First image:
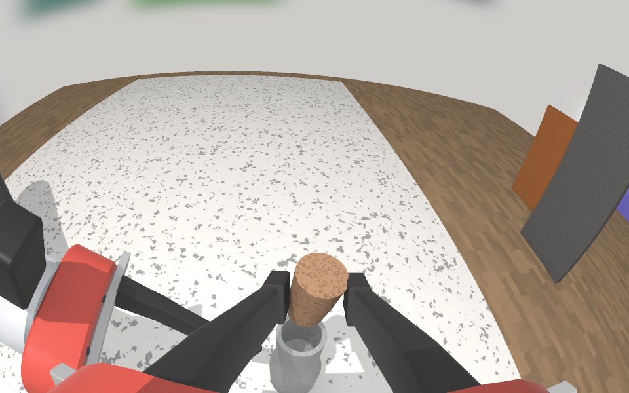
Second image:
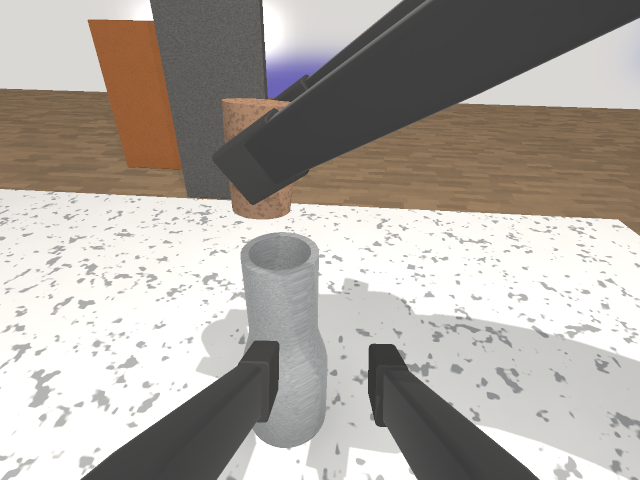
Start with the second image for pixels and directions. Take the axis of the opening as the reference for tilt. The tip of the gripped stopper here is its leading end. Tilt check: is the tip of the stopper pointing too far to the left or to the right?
left

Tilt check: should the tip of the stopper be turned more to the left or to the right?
right

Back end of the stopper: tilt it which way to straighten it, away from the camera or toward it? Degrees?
Toward the camera, 6°

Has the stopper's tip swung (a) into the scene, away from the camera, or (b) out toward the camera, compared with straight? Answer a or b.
b

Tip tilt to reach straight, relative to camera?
6° away from the camera.

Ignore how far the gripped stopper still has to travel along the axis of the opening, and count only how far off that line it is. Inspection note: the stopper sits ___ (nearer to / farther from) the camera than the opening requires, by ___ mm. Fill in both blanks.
Farther from, 2.8 mm

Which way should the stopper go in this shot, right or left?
It should go right.

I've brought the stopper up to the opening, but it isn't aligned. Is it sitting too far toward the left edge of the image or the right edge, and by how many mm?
The left edge, 6.5 mm

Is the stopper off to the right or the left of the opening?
It's off to the left.
